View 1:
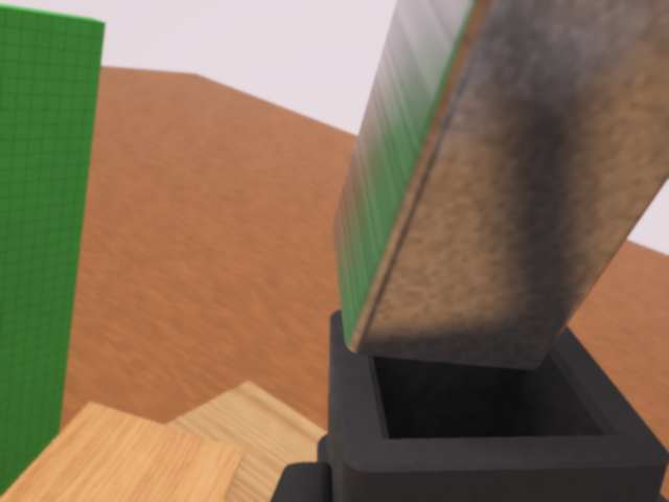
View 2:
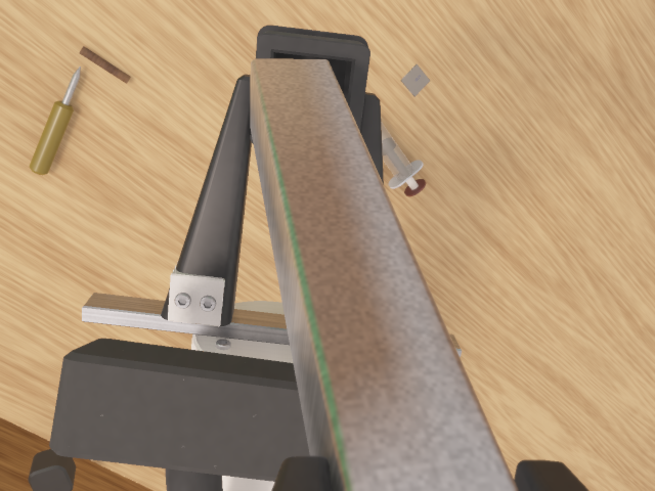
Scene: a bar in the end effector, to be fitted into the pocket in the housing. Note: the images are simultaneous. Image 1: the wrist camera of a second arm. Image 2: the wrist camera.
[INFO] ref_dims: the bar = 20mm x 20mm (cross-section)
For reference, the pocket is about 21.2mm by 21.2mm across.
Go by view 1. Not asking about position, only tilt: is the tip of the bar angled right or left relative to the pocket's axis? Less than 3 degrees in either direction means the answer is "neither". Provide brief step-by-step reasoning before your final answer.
Tip at (428, 288)
20 mm back along its center line: (502, 126)
If it were straight, that would be at (444, 97)
The difference has a component of 60.1 px right
At about 11.26 px/mm, that's 60.1 / 11.26 = 5.3 mm
Its tail end leans asin(5.3 / 20) = 15° that way, so its tip points left
Answer: Left
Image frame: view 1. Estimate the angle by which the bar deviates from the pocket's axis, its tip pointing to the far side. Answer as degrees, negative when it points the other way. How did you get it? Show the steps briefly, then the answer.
If it were straight, the bar would be seen about 65° from end-on
It's seen about 50° from end-on
Its tail end leans 65 - 50 = 15° to the near side, so its tip points to the far side
Answer: 15
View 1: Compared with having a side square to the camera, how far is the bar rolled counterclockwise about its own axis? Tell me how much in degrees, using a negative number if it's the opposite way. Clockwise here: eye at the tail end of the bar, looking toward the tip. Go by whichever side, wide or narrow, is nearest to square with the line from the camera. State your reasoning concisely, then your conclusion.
Across its tip, its midline runs from (337, 277) to (514, 298)
Square to the camera, that would run from (344, 249) to (516, 328)
So it's rolled about 27° counterclockwise
Answer: 27
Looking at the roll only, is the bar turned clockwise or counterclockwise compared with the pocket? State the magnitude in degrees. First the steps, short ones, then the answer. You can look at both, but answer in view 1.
Across its tip, its midline runs from (337, 277) to (514, 298)
Matched to the pocket, that would run from (337, 273) to (515, 302)
So it's rolled about 4° counterclockwise
Answer: Counterclockwise, 4 degrees
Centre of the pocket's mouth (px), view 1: (471, 370)
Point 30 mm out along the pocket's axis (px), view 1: (504, 97)
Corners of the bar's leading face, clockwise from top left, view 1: (331, 217), (490, 239), (543, 371), (345, 353)
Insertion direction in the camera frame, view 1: [-0.02, 0.92, 0.38]
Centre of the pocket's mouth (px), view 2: (309, 97)
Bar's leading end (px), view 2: (289, 96)
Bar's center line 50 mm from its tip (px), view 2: (323, 213)
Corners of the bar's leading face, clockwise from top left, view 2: (250, 58), (330, 59), (323, 129), (249, 130)
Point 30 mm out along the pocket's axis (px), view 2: (310, 114)
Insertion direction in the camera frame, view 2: [-0.04, -0.36, 0.93]
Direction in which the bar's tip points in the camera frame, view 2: [-0.19, -0.65, 0.74]
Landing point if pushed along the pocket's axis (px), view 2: (289, 91)
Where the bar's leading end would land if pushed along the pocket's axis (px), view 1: (421, 365)
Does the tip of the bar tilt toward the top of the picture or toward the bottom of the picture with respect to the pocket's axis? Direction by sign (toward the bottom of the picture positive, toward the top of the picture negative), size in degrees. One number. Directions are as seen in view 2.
-20
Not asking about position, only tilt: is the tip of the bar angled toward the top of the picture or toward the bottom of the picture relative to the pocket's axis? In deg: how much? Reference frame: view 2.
Up, 20 degrees
